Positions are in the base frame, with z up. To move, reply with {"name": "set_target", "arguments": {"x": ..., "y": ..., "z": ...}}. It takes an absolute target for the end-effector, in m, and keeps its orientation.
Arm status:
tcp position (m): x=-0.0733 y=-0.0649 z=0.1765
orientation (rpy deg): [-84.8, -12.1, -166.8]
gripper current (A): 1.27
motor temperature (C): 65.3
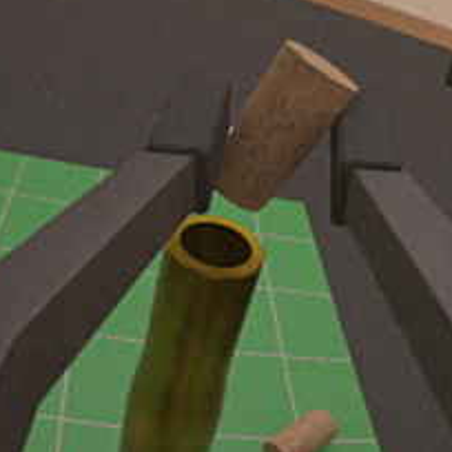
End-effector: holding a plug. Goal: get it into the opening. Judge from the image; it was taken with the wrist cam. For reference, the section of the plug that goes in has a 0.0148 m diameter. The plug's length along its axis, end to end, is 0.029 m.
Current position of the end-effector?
x=-0.0733 y=-0.0649 z=0.1765
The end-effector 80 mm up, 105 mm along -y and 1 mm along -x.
{"name": "set_target", "arguments": {"x": -0.0743, "y": -0.1699, "z": 0.2565}}
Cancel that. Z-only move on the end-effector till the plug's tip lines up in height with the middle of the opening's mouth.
{"name": "set_target", "arguments": {"x": -0.0733, "y": -0.0649, "z": 0.1637}}
